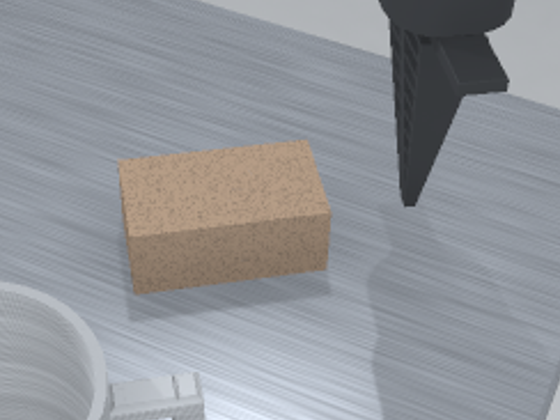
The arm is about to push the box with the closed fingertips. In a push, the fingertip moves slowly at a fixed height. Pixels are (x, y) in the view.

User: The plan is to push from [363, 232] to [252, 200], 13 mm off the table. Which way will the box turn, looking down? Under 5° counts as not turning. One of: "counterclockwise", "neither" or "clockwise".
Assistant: counterclockwise
